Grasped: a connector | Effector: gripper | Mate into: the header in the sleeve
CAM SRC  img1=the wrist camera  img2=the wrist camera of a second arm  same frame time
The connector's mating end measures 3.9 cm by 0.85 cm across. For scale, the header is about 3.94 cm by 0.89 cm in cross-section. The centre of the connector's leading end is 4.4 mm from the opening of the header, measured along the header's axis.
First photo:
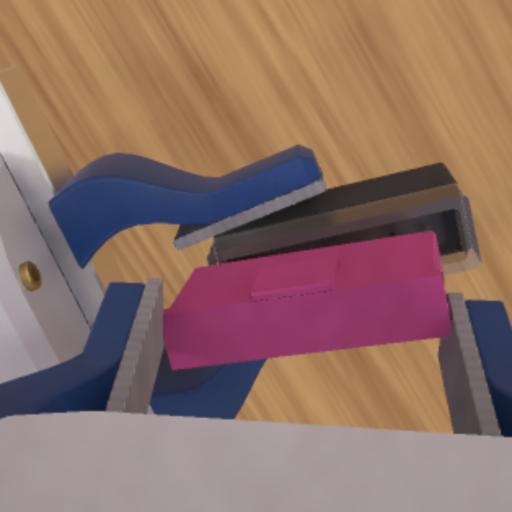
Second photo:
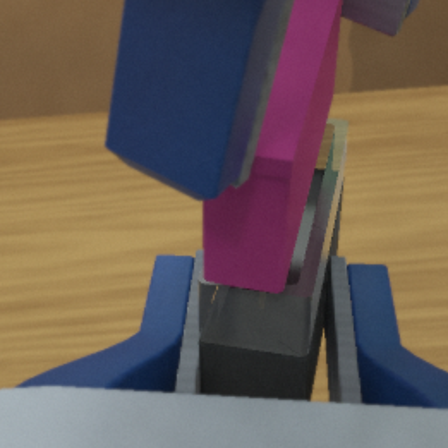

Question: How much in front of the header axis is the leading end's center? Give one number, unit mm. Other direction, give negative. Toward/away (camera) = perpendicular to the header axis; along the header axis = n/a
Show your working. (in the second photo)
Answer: The second photo: leading end at (276,175), header at (284,189)
The first photo: leading end at (314,273), header at (342,260)
Let g be the gap along the axis, d the offset away from the second photo's camera, and s the offset to the right in the second photo
s ≈ -1.0 mm
In the second photo it looks 1.6 mm out along the axis: 0.86 g + 0.51 d = 1.6
In the first photo it looks -4.5 mm across the axis (right is positive): 0.97 d + 0.25 s = -4.5
Solving: g = 4.5 mm, d = -4.4 mm
Answer: 4.4
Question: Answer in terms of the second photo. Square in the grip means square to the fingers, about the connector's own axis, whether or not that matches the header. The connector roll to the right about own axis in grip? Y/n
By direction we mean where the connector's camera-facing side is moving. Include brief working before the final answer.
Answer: Across its leading end, its midline runs from (241,171) to (311,181)
Square in the fingers, that would run from (244,165) to (309,186)
So it's rolled about 15° to the right
Answer: yes
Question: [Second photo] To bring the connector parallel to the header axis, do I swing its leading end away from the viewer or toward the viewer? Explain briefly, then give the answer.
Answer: If it were straight, the connector would be seen about 60° from end-on
It's seen about 52° from end-on
Its back end leans 60 - 52 = 8° toward the viewer, so its leading end points away from the viewer
Answer: toward
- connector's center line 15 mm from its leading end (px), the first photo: (301,316)
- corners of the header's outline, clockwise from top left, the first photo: (218,261), (458,207), (469,259), (232,310)
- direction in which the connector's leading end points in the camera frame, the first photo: [0.22, -0.33, 0.92]
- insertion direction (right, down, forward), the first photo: [0.09, -0.28, 0.96]
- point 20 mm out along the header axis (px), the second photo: (291,39)
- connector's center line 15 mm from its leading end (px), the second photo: (281,67)
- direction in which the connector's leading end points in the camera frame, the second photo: [0.03, 0.77, 0.63]
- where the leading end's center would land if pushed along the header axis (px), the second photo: (275,207)
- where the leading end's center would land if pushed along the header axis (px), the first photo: (314,264)
